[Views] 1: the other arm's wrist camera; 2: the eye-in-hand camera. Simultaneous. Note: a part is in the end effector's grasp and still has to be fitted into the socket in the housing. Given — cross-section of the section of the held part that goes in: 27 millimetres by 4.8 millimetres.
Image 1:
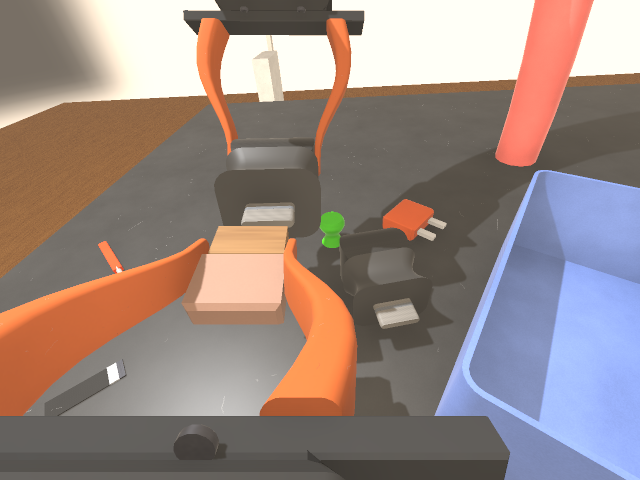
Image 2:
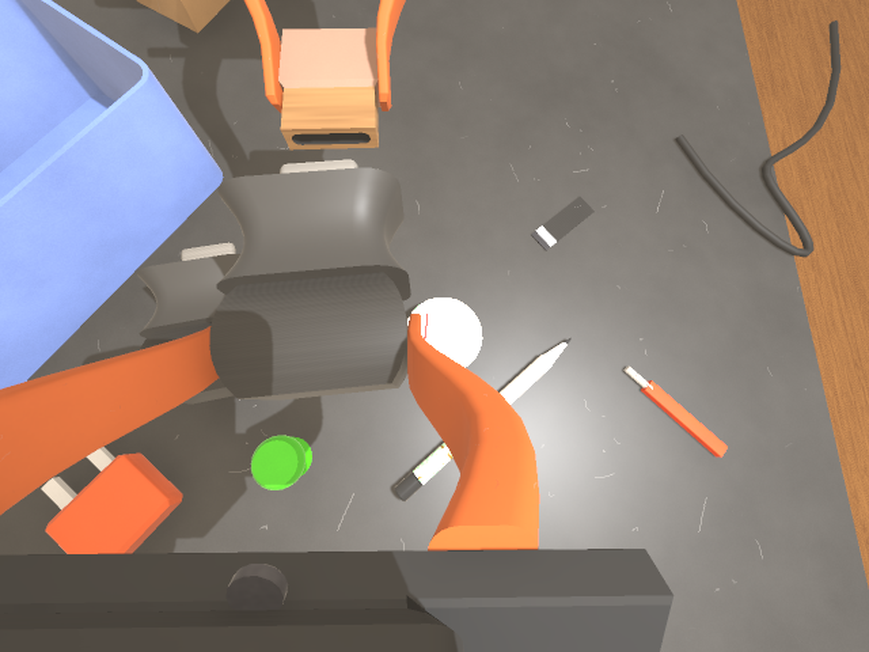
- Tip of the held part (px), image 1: (267, 224)
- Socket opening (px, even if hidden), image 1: (254, 233)
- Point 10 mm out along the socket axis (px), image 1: (258, 220)
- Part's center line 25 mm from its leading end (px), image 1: (271, 199)
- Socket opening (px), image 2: (331, 138)
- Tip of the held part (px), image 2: (319, 165)
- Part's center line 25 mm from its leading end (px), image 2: (322, 231)
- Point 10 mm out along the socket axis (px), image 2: (330, 162)
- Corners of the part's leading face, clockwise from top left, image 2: (280, 164), (353, 159), (356, 166), (285, 172)
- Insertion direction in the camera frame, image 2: [-0.05, -0.96, 0.29]
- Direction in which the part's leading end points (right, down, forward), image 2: [-0.10, -0.97, 0.21]
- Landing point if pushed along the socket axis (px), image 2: (320, 143)
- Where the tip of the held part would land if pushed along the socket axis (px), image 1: (264, 237)
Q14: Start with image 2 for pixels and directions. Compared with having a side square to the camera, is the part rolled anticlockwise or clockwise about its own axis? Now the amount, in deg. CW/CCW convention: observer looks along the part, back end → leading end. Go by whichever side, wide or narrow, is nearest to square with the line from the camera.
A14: Anticlockwise, 13°
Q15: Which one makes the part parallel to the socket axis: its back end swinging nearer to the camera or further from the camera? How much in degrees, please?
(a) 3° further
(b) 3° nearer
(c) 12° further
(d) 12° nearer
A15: b
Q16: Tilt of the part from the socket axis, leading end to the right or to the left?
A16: Left
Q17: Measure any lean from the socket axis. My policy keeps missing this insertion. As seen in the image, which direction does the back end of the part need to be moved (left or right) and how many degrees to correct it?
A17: Left, 4 degrees
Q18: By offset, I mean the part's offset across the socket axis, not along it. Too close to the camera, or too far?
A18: Too far.
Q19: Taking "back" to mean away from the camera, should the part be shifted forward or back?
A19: forward
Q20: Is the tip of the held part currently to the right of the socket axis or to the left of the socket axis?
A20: Left
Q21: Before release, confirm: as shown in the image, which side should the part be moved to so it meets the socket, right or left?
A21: Right
